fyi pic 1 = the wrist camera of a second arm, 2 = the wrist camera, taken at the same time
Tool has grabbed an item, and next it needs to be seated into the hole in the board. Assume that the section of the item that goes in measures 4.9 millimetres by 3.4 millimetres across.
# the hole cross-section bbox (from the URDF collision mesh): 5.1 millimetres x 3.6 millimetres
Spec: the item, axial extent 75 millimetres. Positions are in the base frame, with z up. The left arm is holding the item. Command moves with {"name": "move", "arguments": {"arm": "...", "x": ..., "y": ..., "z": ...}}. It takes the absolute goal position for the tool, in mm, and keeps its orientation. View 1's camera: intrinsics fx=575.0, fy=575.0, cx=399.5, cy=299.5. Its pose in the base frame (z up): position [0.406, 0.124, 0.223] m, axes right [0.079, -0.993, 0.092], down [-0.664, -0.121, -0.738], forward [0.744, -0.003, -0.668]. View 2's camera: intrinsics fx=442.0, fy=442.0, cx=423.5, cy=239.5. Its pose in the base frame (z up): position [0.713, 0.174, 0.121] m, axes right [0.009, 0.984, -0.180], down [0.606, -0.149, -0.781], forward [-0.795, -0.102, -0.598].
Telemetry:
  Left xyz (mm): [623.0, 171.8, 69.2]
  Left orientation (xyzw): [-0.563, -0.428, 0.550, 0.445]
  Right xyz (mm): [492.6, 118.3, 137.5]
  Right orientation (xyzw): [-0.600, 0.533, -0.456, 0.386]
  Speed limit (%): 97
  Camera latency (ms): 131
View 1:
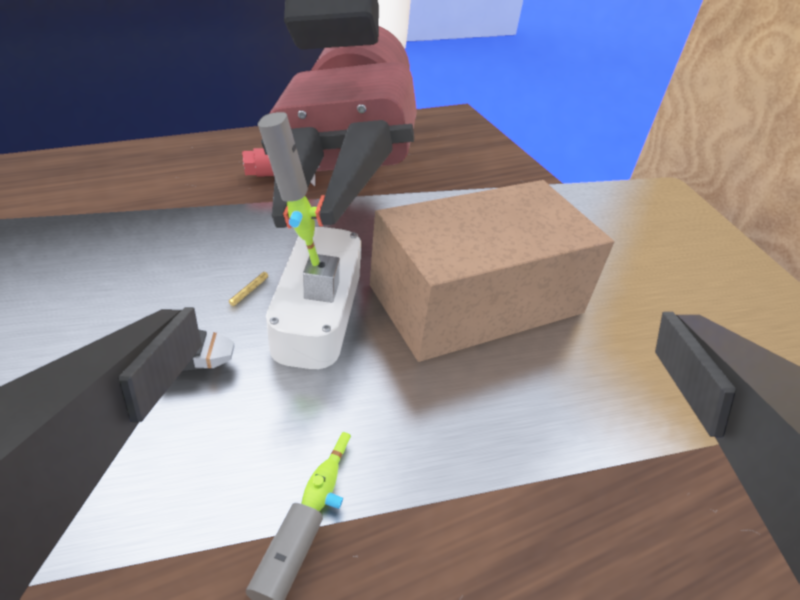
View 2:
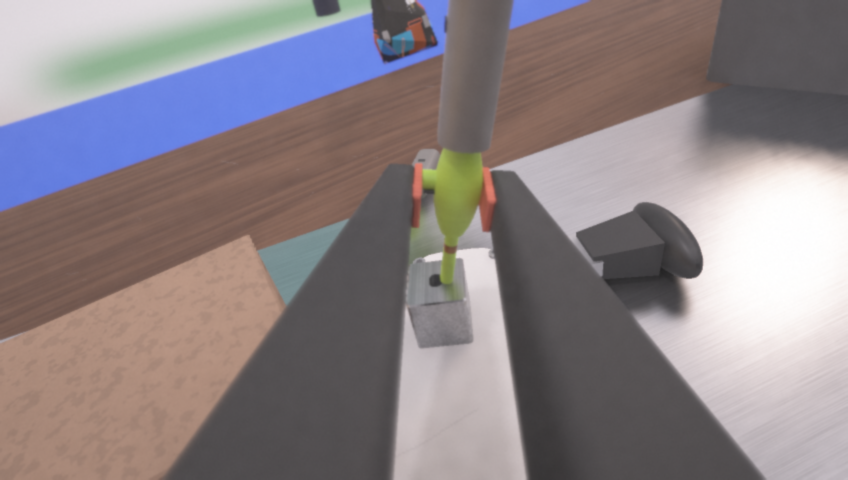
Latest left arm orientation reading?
[-0.563, -0.428, 0.550, 0.445]
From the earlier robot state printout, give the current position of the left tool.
[623.0, 171.8, 69.2]
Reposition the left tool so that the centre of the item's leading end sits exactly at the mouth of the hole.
{"name": "move", "arguments": {"arm": "left", "x": 622.8, "y": 168.8, "z": 68.7}}
